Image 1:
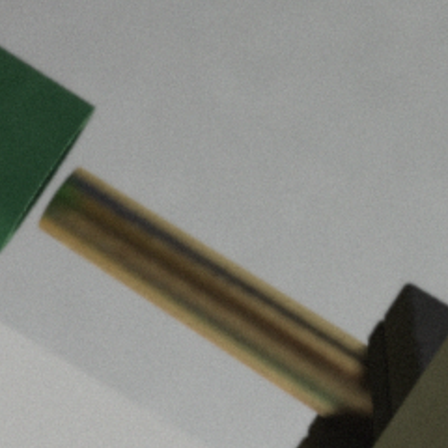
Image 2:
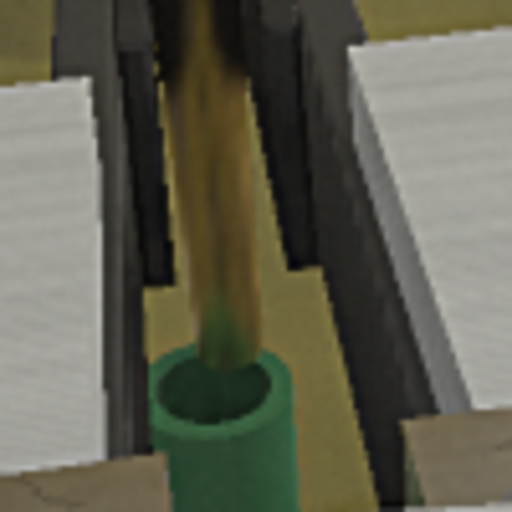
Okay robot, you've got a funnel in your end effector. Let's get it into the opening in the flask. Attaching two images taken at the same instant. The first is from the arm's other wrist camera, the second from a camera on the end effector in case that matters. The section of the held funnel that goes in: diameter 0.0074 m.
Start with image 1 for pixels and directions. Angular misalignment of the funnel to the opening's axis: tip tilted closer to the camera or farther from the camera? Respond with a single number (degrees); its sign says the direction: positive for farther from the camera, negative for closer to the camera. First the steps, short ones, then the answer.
If it were straight, the funnel would be seen about 88° from end-on
It's seen about 80° from end-on
Its tail end leans 88 - 80 = 8° closer to the camera, so its tip points farther from the camera
=> +8
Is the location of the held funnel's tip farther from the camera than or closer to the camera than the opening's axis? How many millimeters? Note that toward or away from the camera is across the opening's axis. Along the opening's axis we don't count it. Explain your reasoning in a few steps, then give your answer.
Image 1: tip at (60, 197), opening at (47, 180)
Image 2: tip at (229, 345), opening at (213, 387)
Let g be the gap along the axis, d the offset away from image 1's camera, and s the offset downward in image 1
s ≈ 0.6 mm
In image 1 it looks 1.5 mm out along the axis: 1.0 g + 0.04 d = 1.5
In image 2 it looks 3.3 mm out along the axis: 0.81 g + 0.57 d - 0.15 s = 3.3
Solving: g = 1.3 mm, d = 4.0 mm
=> farther, 4.0 mm
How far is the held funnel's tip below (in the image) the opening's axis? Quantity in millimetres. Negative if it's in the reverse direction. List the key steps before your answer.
Tip at (60, 197), opening at (47, 180)
Gap along the axis ≈ 1.3 mm
Pushed straight in, it lands at (45, 188)
Its miss has a component of 8.3 px down in the image
Scale that way ≈ 12.98 px/mm
Offset = 8.3 / 12.98 = 0.6 mm
=> +0.6
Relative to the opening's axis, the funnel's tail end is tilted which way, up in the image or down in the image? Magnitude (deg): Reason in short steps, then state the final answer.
Tip at (60, 197)
20 mm back along its center line: (274, 335)
If it were straight, that would be at (275, 331)
The difference has a component of 3.6 px down in the image
At about 12.5 px/mm, that's 3.6 / 12.5 = 0.3 mm
Its tail end leans asin(0.3 / 20) = 1° that way, so its tip points up in the image
=> down, 1°
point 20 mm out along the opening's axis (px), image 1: (270, 319)
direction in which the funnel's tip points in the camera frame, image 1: [-0.83, -0.55, -0.07]
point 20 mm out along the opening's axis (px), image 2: (197, 176)
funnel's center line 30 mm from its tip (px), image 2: (200, 53)
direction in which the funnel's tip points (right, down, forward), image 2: [0.06, 0.89, 0.45]
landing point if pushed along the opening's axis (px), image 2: (230, 359)
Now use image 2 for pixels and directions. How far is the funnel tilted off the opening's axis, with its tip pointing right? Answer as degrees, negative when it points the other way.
+1
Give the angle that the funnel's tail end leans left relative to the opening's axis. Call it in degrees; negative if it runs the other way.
+1
